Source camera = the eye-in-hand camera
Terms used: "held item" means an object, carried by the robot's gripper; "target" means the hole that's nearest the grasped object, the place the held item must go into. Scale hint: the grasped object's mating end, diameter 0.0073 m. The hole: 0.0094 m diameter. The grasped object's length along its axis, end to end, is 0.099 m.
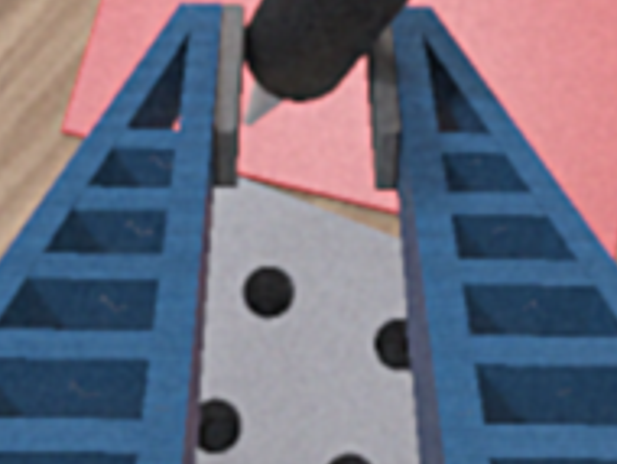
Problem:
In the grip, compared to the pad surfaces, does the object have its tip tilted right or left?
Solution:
left
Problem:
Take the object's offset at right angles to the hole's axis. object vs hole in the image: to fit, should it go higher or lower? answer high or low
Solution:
low
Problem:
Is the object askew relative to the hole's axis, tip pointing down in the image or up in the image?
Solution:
up
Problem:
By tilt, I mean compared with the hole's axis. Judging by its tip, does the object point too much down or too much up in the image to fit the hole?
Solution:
up
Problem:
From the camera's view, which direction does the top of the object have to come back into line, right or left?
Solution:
Left
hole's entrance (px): (268, 292)
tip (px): (248, 121)
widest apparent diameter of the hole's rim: 54 px
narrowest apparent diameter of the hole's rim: 53 px
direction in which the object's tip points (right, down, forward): [-0.18, 0.30, 0.94]
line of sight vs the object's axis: 17°
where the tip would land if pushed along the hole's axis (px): (255, 253)
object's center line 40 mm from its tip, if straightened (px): (243, 12)
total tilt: 10°
